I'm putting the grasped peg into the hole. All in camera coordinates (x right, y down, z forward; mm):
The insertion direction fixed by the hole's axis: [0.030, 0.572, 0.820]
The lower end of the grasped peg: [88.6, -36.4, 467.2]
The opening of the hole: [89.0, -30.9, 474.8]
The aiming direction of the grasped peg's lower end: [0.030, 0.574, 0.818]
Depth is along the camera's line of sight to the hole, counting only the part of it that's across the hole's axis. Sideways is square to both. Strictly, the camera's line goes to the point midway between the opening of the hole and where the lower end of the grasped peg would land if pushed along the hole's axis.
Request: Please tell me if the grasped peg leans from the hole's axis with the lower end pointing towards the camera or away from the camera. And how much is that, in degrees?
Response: 0°
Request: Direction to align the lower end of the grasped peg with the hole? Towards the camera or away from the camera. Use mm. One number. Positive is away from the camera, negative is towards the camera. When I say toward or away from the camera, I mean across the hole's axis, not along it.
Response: -0.2
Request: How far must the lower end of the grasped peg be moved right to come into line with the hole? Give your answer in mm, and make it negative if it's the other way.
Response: 0.1
